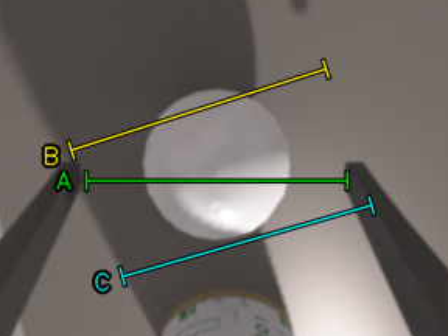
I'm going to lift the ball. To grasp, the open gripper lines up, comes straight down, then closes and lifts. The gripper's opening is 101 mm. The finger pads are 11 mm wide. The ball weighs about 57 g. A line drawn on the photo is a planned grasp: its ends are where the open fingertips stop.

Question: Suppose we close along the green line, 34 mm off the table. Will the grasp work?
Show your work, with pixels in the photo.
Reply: Open fingertips: (86, 180) and (347, 180)
Way in: clear.
The fingers overlap it by 22 mm from their tips.
Width at the pads: 54 mm
Once gripped, the pads press on it about 10° from head-on.
Weight: about 57 g
Center of mass: (216, 161), 5 mm horizontally from the middle of where it's gripped
The pads can hold that.
Answer: Yes
